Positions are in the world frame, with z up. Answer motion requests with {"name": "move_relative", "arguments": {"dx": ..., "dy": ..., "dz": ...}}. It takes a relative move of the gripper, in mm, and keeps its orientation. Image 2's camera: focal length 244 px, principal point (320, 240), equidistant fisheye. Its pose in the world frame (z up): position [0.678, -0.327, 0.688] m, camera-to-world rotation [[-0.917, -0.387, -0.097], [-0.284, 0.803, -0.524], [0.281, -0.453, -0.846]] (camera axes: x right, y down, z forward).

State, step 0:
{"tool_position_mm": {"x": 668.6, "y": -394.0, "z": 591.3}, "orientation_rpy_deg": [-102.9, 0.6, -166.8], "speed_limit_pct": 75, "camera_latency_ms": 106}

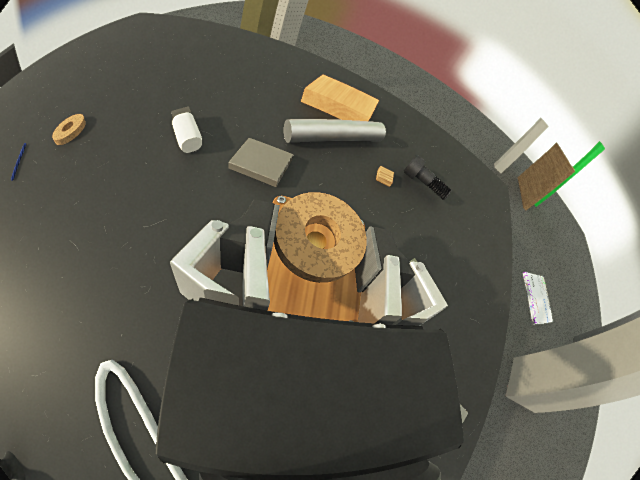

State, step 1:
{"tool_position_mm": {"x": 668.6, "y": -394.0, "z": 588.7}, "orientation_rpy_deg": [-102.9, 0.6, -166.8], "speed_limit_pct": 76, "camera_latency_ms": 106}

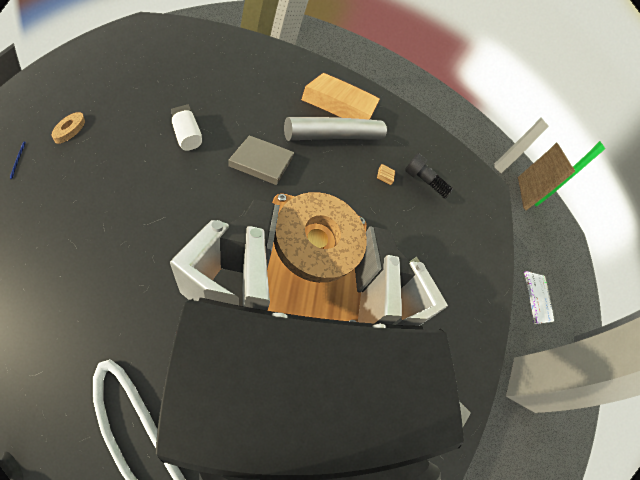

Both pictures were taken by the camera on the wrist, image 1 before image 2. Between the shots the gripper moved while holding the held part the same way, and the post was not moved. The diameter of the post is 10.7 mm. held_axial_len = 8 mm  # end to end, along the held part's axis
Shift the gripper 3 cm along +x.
{"name": "move_relative", "arguments": {"dx": 30.0, "dy": 0.0, "dz": 0.0}}
